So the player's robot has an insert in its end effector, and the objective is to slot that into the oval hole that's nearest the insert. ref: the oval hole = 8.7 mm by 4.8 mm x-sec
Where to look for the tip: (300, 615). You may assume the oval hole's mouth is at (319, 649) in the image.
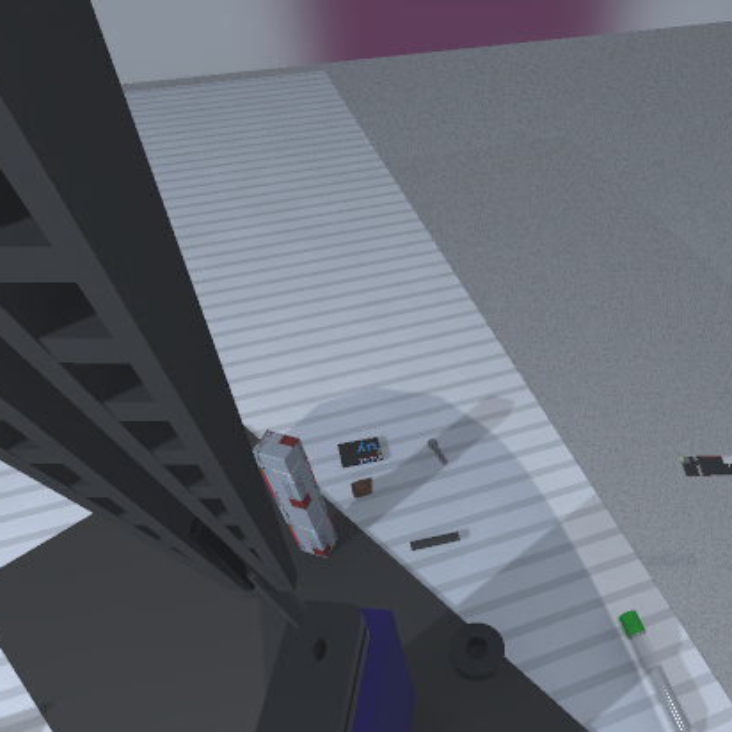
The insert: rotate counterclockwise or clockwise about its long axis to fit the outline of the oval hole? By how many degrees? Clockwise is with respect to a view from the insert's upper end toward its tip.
Clockwise, 4°
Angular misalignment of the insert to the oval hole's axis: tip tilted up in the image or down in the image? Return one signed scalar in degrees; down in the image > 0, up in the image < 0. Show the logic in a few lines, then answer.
Tip at (300, 615)
10 mm back along its center line: (289, 603)
If it were straight, that would be at (290, 600)
The difference has a component of 2.8 px down in the image
At about 3.25 px/mm, that's 2.8 / 3.25 = 0.9 mm
Its upper end leans asin(0.9 / 10) = 5° that way, so its tip points up in the image
So: -5
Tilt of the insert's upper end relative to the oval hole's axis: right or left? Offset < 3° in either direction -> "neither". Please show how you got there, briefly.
Tip at (300, 615)
10 mm back along its center line: (289, 603)
If it were straight, that would be at (290, 600)
The difference has a component of 0.8 px left
At about 3.58 px/mm, that's 0.8 / 3.58 = 0.2 mm
Its upper end leans asin(0.2 / 10) = 1° that way, so its tip points right
So: neither
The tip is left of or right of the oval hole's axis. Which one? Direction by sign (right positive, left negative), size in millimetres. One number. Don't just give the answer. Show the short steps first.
Tip at (300, 615), oval hole at (319, 649)
Gap along the axis ≈ 27.4 mm
Pushed straight in, it lands at (322, 649)
Its miss has a component of 2.6 px right
Scale that way ≈ 2.91 px/mm
Offset = 2.6 / 2.91 = 0.9 mm
So: 0.9
